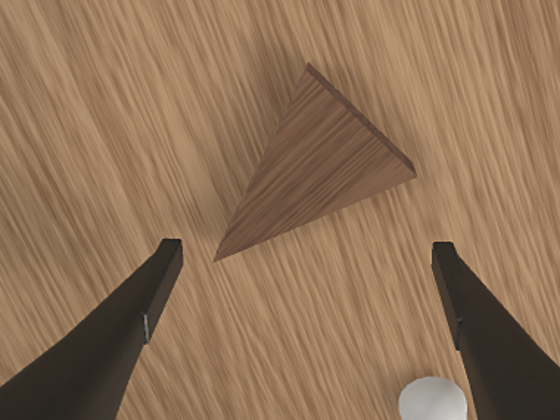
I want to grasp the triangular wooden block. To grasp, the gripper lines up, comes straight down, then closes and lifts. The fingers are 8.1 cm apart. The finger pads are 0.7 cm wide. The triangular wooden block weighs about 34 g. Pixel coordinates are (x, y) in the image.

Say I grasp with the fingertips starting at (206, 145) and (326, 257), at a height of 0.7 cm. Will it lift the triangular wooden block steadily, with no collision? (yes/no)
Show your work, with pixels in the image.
Way in: clear.
The fingers overlap it by 0.9 cm from their tips.
Width at the pads: 2.9 cm
Once gripped, the pads press on it about 20° from head-on.
Weight: about 34 g
Center of mass: (310, 166), 2.9 cm horizontally from the middle of where it's gripped
The pads can hold that.
Answer: yes
